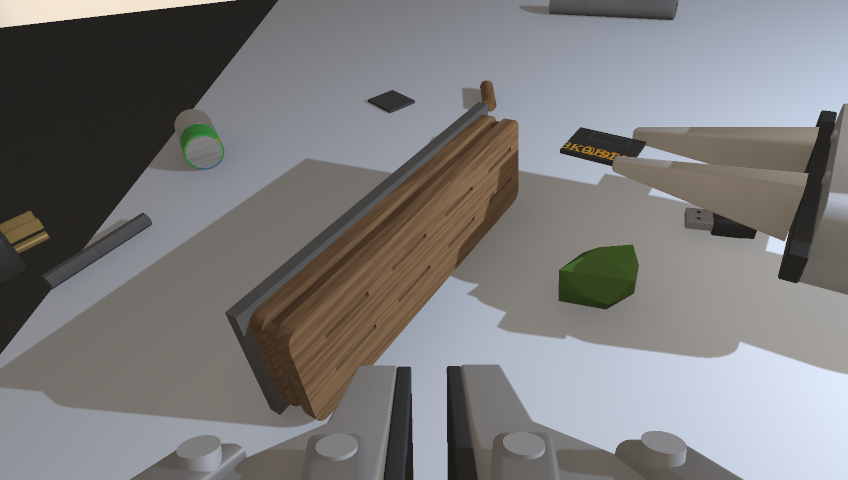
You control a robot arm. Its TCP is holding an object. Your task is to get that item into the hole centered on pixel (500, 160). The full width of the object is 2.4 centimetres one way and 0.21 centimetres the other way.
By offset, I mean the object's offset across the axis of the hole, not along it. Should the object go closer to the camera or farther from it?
Closer
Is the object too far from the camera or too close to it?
Too far from the camera, by 9.8 mm.
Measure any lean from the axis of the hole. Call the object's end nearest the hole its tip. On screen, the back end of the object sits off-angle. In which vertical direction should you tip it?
Up
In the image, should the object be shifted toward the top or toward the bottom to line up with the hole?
Toward the bottom
